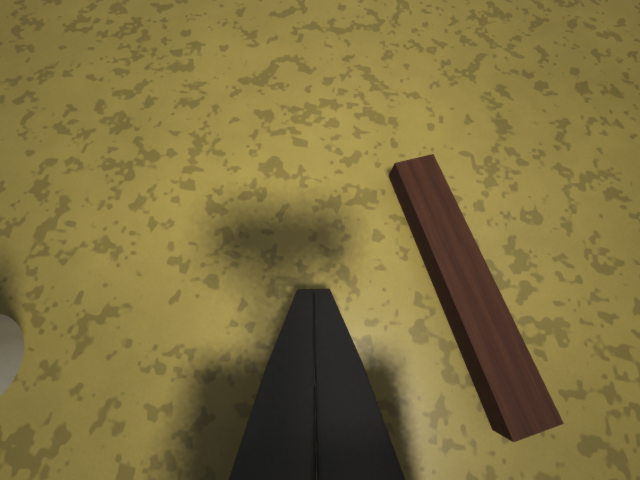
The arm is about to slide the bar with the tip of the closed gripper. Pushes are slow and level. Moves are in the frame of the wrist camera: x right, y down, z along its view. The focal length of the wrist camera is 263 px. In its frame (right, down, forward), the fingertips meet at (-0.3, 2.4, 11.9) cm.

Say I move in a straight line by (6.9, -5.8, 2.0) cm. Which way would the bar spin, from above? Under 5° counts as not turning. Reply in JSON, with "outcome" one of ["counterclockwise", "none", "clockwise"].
{"outcome": "clockwise"}
